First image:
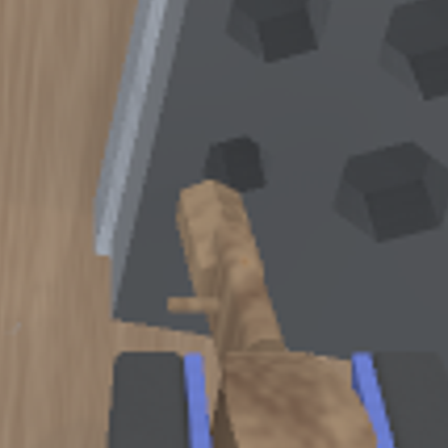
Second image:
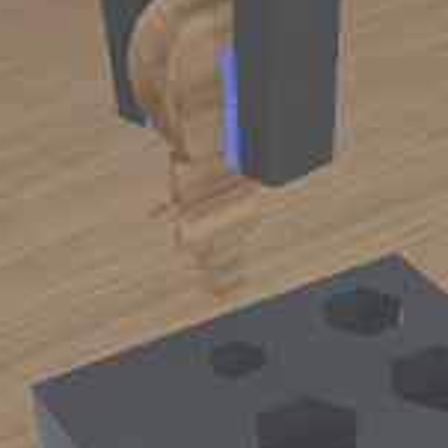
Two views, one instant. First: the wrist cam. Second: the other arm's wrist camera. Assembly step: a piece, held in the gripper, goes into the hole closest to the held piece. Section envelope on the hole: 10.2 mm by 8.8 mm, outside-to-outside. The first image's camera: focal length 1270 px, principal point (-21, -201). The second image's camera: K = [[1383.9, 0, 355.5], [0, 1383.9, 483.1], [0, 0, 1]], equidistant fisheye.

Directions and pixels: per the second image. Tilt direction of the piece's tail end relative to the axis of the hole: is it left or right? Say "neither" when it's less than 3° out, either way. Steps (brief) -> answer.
Tip at (220, 285)
30 mm back along its center line: (211, 127)
If it were straight, that would be at (207, 111)
The difference has a component of 2.8 px right
At about 7.07 px/mm, that's 2.8 / 7.07 = 0.4 mm
Its tail end leans asin(0.4 / 30) = 1° that way, so its tip points left
So: neither
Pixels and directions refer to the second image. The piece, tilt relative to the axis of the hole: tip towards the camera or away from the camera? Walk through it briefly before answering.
If it were straight, the piece would be seen about 57° from end-on
It's seen about 48° from end-on
Its tail end leans 57 - 48 = 9° towards the camera, so its tip points away from the camera
So: Away
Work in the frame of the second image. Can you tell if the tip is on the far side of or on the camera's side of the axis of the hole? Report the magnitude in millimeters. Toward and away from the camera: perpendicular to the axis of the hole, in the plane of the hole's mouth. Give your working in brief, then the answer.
The second image: tip at (220, 285), hole at (235, 358)
The first image: tip at (206, 203), hole at (238, 166)
Let g be the gap along the axis, d the offset away from the second image's camera, and s the offset to the right in the second image
s ≈ -1.5 mm
In the second image it looks 11.5 mm out along the axis: 0.81 g + 0.59 d = 11.5
In the first image it looks 4.1 mm out along the axis: 0.61 g - 0.57 d - 0.55 s = 4.1
Solving: g = 10.3 mm, d = 5.3 mm
So: Far side, 5.3 mm
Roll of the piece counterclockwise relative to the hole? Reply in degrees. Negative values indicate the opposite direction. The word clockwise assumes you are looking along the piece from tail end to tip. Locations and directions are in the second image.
4
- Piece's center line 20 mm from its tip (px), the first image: (243, 329)
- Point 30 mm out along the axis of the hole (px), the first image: (265, 331)
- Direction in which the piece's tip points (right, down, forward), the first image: [-0.05, -0.43, 0.90]
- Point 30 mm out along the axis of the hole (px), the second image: (223, 191)
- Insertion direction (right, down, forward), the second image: [0.01, 0.75, 0.66]
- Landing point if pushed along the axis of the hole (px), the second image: (225, 340)
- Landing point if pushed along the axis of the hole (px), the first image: (200, 153)
